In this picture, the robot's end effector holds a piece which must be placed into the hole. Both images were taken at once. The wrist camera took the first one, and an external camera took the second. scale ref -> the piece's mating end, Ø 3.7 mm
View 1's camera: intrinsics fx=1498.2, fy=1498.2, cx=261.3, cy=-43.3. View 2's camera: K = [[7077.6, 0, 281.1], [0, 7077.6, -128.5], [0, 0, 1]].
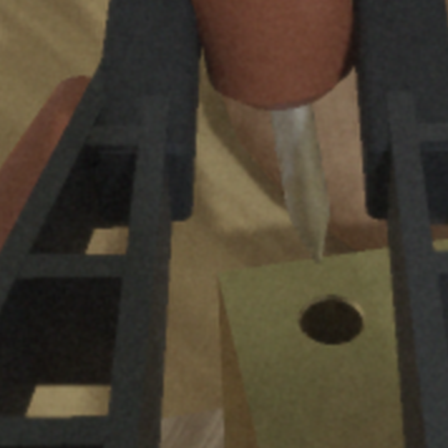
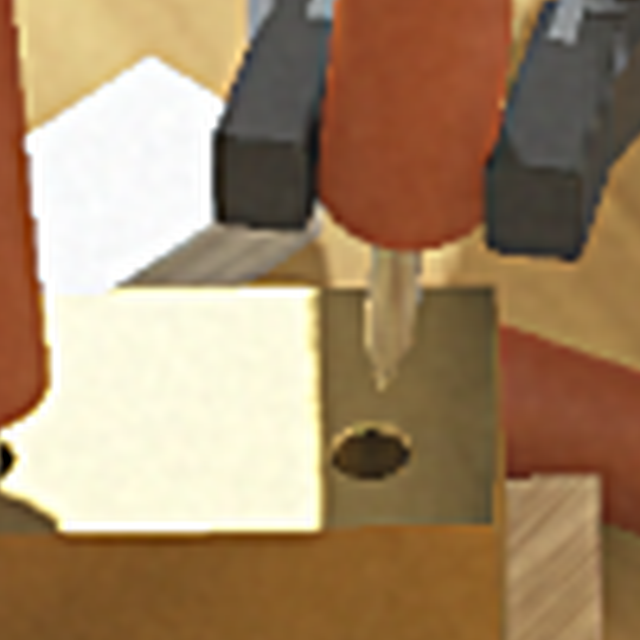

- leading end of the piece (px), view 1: (317, 261)
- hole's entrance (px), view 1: (331, 319)
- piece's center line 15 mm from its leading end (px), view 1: (293, 121)
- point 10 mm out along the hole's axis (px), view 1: (332, 236)
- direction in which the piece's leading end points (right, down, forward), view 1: [0.16, 0.88, 0.45]
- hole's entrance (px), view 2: (370, 452)
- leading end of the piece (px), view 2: (382, 386)
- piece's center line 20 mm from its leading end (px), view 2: (403, 198)
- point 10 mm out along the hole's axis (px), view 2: (364, 350)
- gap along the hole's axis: 6.9 mm
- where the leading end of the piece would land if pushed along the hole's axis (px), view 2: (387, 455)
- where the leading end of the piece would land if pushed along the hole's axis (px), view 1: (317, 317)

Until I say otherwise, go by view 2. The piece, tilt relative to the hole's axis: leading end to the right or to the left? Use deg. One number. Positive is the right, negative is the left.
-7

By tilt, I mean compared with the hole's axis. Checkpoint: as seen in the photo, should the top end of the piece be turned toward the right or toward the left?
left

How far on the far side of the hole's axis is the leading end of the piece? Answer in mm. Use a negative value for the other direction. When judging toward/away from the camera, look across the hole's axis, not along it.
-0.5

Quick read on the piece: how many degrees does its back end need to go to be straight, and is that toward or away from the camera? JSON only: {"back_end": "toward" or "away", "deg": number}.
{"back_end": "away", "deg": 6}

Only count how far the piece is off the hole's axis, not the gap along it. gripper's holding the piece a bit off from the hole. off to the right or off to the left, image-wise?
to the right

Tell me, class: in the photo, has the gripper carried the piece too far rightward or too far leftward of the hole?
It has carried it too far rightward.
